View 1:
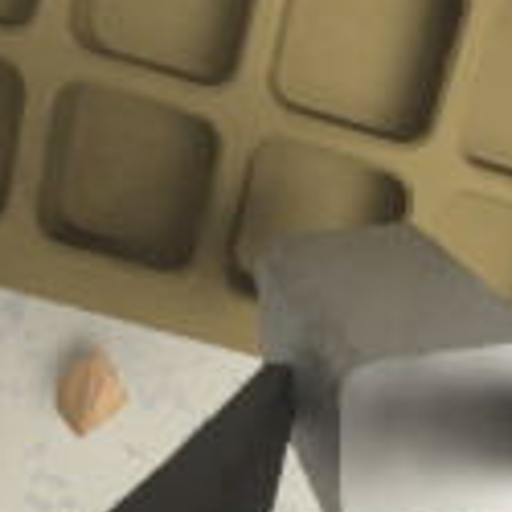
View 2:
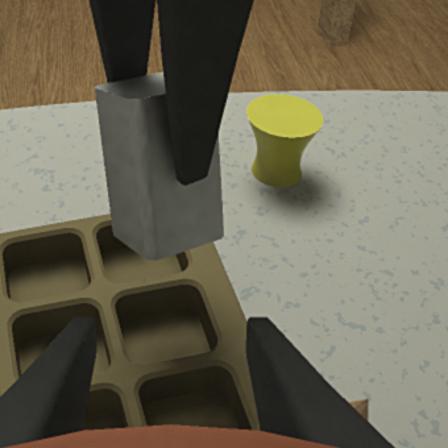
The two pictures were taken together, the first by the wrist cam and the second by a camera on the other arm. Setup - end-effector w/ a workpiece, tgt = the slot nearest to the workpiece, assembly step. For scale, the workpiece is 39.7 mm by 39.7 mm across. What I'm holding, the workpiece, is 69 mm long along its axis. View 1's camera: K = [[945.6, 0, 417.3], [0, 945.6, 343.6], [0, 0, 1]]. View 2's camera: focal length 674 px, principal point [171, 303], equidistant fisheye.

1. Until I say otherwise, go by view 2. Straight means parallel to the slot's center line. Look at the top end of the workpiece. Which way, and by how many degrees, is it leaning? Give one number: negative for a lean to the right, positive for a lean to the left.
+6°

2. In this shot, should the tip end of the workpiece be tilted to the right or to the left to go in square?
It should be tilted to the left.

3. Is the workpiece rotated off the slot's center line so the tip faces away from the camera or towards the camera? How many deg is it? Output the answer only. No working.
towards, 19°

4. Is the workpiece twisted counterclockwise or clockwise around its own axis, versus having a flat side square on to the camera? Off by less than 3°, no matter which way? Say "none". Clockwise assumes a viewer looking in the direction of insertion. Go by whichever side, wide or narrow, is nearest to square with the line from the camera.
counterclockwise

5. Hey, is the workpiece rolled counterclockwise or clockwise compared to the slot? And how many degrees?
counterclockwise, 16°

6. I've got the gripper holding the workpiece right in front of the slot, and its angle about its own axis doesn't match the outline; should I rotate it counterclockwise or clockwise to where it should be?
Rotate it 16° clockwise.

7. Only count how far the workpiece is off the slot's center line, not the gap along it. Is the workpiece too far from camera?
Yes

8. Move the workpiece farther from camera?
No
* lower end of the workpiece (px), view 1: [344, 311]
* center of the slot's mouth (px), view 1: [313, 236]
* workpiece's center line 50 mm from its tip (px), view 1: [417, 407]
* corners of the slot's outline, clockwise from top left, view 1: [252, 133], [414, 181], [370, 332], [216, 289]
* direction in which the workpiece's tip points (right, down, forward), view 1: [-0.33, -0.39, 0.86]
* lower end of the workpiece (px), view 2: [167, 234]
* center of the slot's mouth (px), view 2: [165, 320]
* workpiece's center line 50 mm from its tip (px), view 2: [157, 127]
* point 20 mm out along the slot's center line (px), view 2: [165, 293]
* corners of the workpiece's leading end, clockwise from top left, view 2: [109, 232], [182, 209], [229, 236], [150, 262]
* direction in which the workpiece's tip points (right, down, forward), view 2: [0.08, 0.86, 0.51]
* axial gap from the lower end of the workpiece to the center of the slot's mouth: 44.7 mm
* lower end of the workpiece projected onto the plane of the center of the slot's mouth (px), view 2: [166, 298]
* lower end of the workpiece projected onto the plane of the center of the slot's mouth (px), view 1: [356, 263]

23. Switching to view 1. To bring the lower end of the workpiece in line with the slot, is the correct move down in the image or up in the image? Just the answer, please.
up
